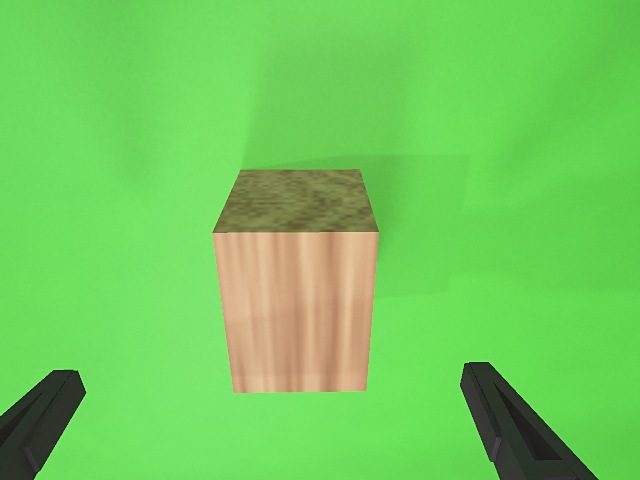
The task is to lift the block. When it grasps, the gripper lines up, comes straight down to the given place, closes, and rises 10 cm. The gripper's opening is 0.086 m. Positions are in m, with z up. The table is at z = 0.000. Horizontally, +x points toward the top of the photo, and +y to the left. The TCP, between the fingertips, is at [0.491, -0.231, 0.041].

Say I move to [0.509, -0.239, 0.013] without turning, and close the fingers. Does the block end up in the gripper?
Yes

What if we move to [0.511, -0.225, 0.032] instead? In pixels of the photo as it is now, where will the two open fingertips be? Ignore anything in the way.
[49, 283] and [438, 277]
